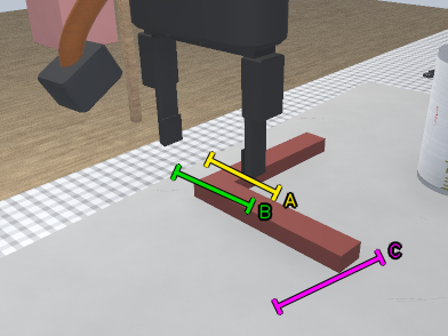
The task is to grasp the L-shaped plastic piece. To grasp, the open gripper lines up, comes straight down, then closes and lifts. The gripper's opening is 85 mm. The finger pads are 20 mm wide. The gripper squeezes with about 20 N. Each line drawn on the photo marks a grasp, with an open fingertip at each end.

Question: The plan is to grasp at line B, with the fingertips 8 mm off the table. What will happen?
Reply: A finger hits the L-shaped plastic piece on the way in.
